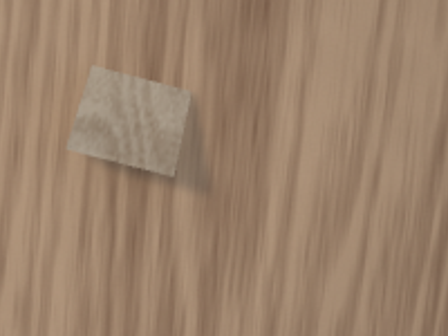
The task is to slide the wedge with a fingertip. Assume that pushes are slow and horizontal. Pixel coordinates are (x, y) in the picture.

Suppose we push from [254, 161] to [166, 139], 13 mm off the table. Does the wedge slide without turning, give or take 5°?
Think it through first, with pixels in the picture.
In the picture, it goes mostly left.
The center of mass is at [128, 130].
The push's line passes through the center of mass.
Pushing left, through the center of mass, slides it with almost no turn.
Answer: Yes
